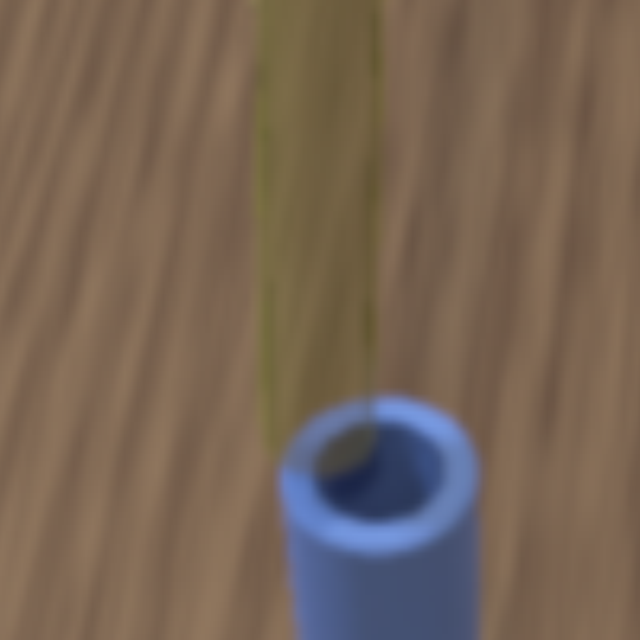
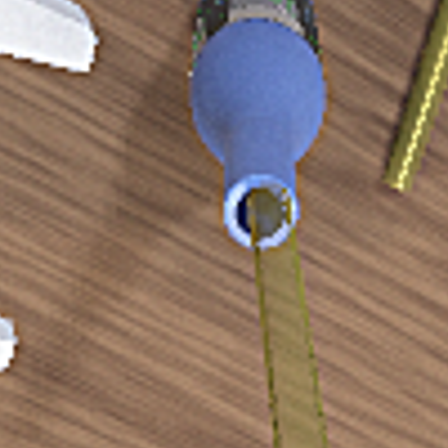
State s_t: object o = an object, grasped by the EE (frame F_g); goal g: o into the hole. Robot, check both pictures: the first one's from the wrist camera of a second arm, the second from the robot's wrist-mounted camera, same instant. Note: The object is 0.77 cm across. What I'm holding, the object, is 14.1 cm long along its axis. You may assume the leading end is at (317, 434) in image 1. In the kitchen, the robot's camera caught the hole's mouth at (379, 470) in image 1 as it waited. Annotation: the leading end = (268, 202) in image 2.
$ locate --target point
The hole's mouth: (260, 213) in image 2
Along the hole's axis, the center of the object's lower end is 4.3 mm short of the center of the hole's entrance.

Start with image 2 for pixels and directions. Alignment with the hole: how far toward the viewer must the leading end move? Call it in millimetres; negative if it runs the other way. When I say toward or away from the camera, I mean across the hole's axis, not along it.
-4

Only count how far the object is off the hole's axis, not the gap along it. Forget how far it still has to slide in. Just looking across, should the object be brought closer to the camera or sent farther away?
farther away

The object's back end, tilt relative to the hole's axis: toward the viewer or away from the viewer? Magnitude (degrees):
5 degrees away

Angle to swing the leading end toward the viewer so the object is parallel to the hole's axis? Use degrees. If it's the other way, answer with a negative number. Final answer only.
-5

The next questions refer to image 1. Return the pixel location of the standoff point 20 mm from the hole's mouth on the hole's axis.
(366, 277)

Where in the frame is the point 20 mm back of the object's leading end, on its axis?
(318, 217)

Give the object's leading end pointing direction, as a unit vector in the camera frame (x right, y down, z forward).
[0.01, 0.64, 0.77]

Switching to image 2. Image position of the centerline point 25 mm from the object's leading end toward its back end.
(278, 272)

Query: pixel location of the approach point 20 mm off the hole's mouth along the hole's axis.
(261, 259)

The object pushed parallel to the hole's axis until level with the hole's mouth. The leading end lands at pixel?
(268, 192)

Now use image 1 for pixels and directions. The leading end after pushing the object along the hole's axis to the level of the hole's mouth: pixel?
(320, 473)
